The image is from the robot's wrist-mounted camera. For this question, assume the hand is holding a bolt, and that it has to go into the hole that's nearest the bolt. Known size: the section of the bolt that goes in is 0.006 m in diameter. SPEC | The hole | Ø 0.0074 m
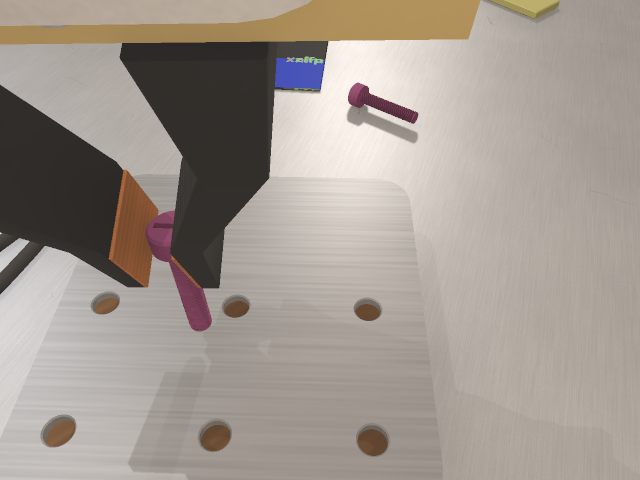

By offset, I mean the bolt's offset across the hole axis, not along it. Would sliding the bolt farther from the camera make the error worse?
No

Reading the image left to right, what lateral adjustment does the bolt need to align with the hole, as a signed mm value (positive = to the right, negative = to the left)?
+10 mm

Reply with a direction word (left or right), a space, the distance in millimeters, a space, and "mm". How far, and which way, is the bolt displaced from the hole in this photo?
left 10 mm

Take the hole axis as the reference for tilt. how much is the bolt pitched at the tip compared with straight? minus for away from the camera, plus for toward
+2°

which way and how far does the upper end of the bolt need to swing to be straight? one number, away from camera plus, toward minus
-2°

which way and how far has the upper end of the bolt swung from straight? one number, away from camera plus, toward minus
+2°
